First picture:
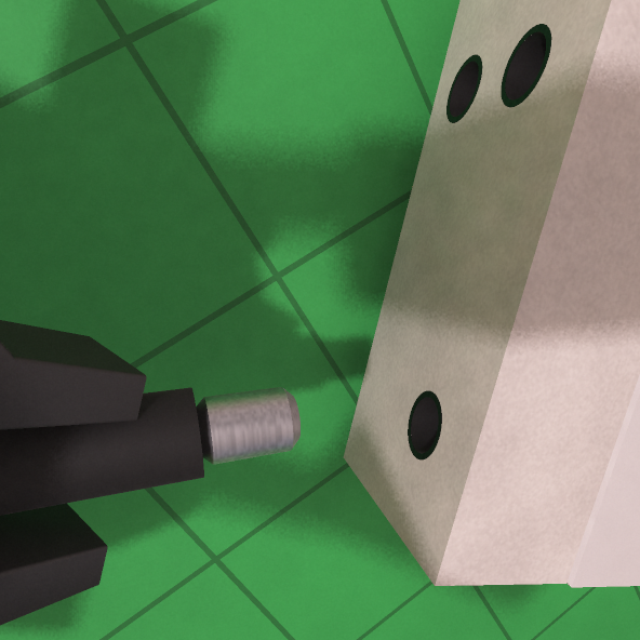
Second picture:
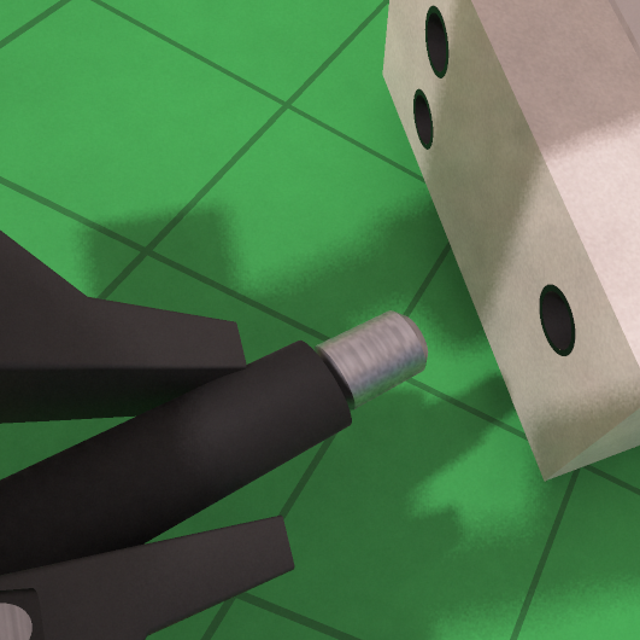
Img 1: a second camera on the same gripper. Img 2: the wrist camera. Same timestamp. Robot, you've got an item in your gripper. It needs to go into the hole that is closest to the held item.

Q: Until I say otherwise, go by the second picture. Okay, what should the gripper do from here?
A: Tilt the item's rear end 14° toward the top of the picture and 8° further from the camera, pivoting on its leading end. Move the item 3 mm toward the bottom of the picture and 5 mm further from the camera. Then slide it straight in.
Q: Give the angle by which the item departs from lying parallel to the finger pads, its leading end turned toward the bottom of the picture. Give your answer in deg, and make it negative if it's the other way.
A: -18
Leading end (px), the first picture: (294, 417)
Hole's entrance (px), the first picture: (424, 425)
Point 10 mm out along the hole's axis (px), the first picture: (374, 418)
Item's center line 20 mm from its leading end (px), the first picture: (151, 439)
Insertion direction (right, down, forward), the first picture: [0.88, 0.16, 0.45]
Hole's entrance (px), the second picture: (556, 320)
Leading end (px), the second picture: (413, 337)
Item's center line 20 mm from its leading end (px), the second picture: (280, 406)
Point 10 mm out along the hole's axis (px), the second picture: (503, 333)
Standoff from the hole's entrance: 26 mm
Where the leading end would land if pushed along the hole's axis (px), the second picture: (567, 302)
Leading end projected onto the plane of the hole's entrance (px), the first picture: (439, 435)
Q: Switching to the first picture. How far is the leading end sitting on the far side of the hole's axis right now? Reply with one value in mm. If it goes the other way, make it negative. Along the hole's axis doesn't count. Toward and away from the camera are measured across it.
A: -6
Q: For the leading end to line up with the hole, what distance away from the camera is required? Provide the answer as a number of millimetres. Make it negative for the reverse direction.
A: 6
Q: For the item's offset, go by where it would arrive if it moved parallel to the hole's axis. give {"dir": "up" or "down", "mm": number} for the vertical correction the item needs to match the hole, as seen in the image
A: {"dir": "up", "mm": 1}
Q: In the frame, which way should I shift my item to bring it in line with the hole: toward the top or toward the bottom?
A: top
